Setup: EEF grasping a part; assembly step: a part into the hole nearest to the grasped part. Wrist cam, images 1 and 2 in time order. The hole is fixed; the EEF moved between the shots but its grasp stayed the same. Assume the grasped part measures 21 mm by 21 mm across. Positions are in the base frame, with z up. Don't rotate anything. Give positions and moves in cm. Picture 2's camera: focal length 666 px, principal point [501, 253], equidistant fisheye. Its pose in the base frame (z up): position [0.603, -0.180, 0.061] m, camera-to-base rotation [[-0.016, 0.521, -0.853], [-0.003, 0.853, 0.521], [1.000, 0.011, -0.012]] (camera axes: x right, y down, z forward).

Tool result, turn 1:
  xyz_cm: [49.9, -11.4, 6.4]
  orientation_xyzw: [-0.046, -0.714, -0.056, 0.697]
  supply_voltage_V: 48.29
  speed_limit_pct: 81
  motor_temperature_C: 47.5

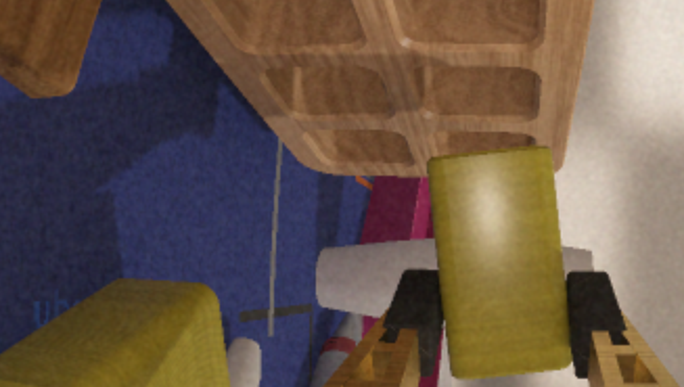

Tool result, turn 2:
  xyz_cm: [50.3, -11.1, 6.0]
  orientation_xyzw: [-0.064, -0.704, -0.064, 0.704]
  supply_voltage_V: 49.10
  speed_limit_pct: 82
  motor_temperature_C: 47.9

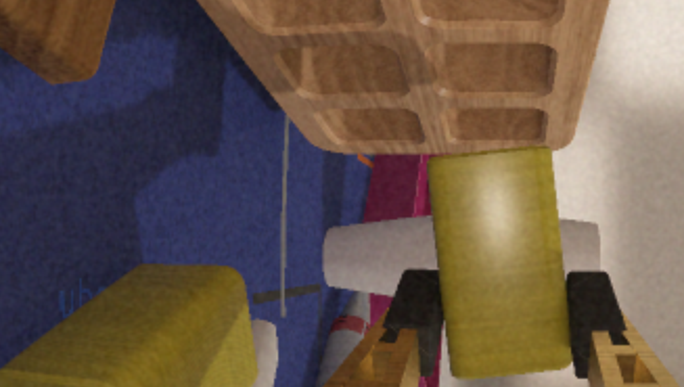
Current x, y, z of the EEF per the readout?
[50.3, -11.1, 6.0]
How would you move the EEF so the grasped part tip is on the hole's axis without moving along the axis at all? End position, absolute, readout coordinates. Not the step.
[50.2, -11.0, 6.0]
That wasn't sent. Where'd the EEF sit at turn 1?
[49.9, -11.4, 6.4]
